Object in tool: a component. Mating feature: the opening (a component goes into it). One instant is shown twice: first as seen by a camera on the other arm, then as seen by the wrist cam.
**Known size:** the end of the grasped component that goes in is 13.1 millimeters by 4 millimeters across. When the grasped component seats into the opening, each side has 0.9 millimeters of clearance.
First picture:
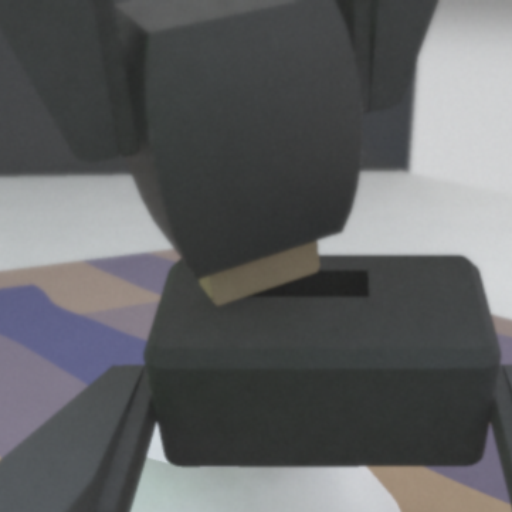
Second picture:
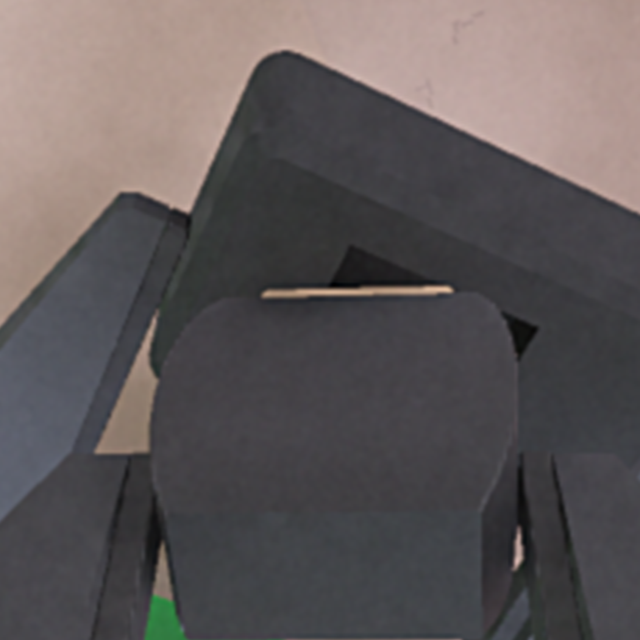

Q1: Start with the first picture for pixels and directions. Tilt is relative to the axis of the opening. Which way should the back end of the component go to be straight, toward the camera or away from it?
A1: Away from the camera, by 2.0°.

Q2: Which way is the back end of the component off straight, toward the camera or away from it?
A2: Toward the camera, by 2.0°.

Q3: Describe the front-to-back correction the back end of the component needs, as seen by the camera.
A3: Leaning away from the camera

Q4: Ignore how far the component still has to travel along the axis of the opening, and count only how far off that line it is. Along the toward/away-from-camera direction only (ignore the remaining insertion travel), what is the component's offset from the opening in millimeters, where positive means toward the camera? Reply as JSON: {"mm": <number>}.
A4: {"mm": 1}

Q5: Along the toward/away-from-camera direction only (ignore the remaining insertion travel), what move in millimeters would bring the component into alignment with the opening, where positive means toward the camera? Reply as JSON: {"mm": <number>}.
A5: {"mm": -1}

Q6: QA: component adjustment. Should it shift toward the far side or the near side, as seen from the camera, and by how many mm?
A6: Far side, 1 mm

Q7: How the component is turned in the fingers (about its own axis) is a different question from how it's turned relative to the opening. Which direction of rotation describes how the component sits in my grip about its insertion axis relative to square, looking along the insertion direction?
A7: Counterclockwise

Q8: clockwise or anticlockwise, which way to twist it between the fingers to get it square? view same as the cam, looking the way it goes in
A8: clockwise

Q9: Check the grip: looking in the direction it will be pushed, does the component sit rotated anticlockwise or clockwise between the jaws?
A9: It sits rotated anticlockwise between the jaws.

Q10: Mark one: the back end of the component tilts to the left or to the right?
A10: left

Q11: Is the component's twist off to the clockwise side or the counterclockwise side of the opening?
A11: counterclockwise

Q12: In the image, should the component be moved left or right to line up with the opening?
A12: Right
